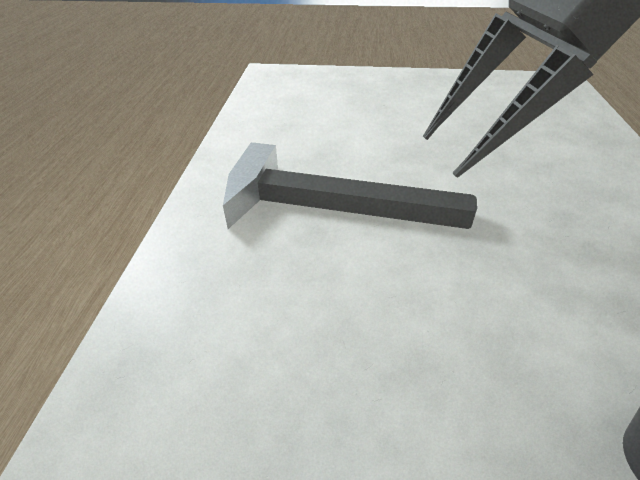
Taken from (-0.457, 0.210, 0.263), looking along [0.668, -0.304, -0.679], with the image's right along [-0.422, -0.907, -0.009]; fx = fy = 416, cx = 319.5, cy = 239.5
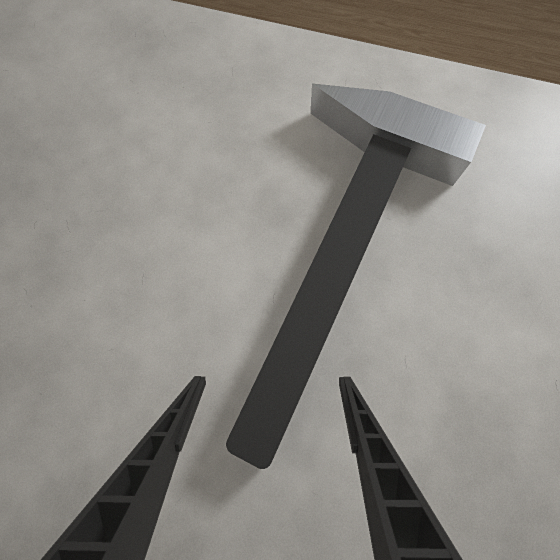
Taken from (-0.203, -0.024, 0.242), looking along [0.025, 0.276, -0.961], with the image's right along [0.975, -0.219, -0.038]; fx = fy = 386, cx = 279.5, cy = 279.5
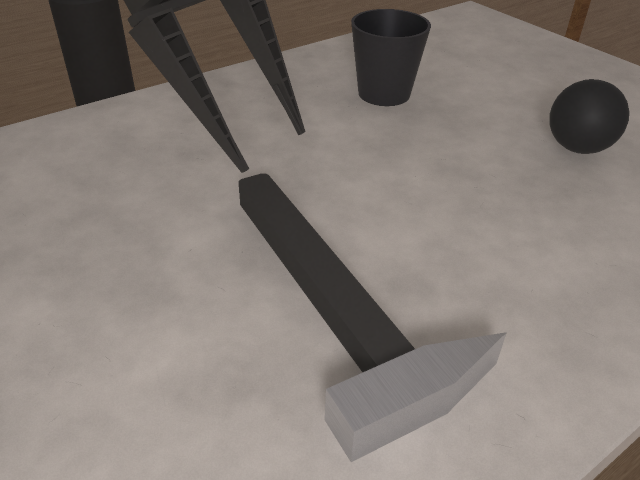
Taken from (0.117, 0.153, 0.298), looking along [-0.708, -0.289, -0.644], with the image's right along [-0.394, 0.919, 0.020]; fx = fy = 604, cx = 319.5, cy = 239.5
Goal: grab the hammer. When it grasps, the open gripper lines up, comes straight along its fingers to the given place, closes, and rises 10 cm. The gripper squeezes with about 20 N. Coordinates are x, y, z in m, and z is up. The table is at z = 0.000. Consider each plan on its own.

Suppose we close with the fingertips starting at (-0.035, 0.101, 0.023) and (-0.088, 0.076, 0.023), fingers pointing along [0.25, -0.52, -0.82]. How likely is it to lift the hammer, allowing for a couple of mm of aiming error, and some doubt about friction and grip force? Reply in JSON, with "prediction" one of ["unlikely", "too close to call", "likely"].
{"prediction": "unlikely"}

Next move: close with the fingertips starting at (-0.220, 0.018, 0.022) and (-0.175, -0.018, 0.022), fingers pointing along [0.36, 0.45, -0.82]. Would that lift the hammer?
No.

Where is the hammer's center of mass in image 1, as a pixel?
(262, 179)
